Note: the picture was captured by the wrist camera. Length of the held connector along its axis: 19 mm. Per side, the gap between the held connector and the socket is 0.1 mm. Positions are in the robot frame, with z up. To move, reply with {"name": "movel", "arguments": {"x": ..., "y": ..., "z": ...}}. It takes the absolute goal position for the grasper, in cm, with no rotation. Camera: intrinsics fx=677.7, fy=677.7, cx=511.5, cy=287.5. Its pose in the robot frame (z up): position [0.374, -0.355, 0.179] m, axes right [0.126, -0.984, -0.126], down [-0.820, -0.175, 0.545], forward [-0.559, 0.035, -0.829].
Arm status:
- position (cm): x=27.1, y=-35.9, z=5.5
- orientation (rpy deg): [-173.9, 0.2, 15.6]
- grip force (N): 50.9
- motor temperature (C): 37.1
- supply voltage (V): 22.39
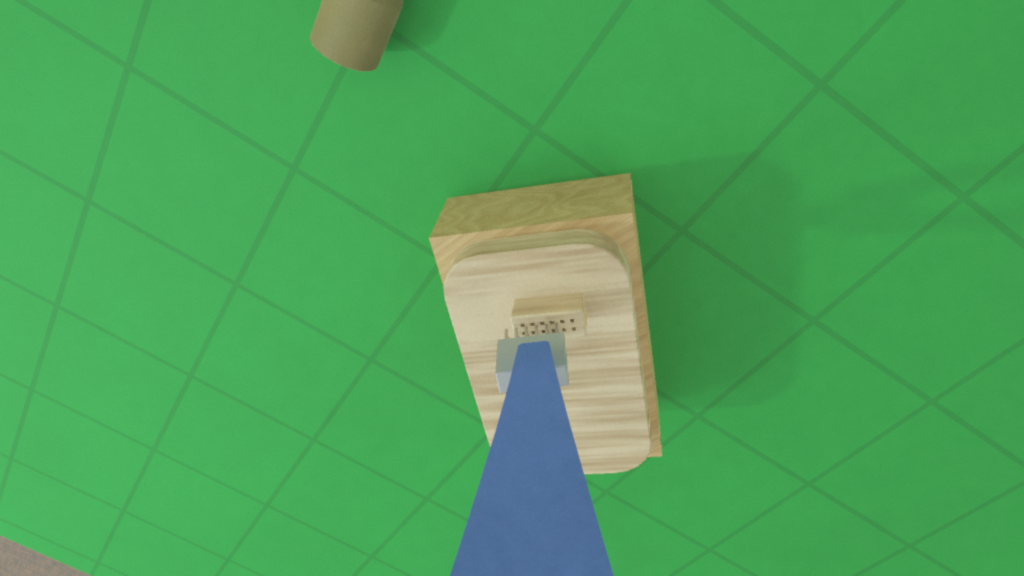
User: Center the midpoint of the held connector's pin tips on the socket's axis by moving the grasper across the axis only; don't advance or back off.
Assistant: {"name": "movel", "arguments": {"x": 27.2, "y": -36.3, "z": 5.5}}
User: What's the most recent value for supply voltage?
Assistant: 22.39 V
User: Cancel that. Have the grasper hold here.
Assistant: {"name": "movel", "arguments": {"x": 27.1, "y": -35.9, "z": 5.5}}
